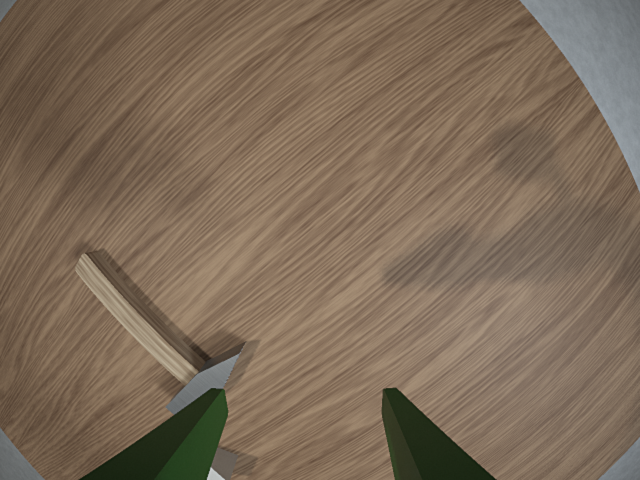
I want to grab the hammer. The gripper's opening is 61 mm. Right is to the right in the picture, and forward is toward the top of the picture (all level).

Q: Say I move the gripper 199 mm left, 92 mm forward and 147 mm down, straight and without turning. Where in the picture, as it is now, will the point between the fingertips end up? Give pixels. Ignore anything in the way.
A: (97, 191)

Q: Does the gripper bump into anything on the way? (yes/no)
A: no
